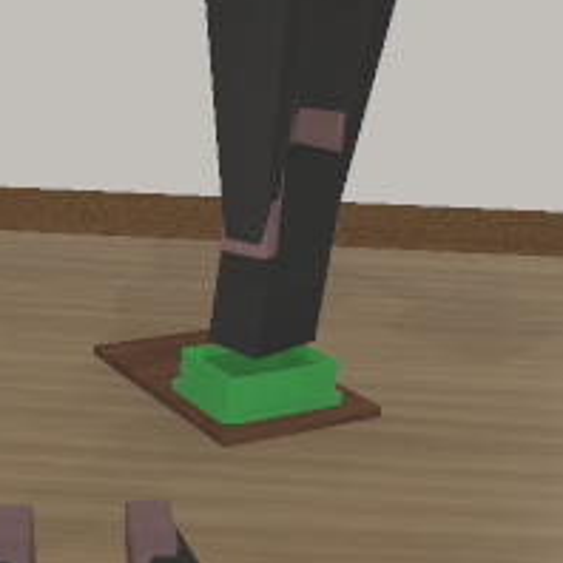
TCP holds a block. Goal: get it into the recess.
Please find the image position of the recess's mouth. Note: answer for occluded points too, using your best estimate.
[259, 355]
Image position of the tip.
[262, 340]
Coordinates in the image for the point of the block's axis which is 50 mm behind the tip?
[291, 163]
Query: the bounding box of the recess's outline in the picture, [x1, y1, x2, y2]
[197, 338, 323, 374]
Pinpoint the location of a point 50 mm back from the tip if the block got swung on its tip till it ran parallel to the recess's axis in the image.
[281, 162]
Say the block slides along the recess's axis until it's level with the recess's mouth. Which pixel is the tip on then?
[260, 355]
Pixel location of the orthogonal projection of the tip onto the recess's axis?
[261, 340]
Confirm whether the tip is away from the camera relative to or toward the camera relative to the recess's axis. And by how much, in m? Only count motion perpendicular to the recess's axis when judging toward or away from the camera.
Can't tell exactly from this view: somewhere between 0.002 m toward and 0.008 m away. A closer look or another angle would help.
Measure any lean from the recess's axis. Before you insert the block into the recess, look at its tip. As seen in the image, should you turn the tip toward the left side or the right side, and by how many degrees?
The right side, 3 degrees
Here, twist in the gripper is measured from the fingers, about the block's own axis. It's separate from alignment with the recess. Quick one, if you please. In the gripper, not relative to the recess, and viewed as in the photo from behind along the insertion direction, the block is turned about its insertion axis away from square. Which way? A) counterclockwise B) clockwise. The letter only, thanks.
B
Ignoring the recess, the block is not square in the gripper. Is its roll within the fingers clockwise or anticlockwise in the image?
Clockwise
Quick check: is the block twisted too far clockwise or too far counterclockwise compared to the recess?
counterclockwise
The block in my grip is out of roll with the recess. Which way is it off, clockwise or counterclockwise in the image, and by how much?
Counterclockwise, by 17°.
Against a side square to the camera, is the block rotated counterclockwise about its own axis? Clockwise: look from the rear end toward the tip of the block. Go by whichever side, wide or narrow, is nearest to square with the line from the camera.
no
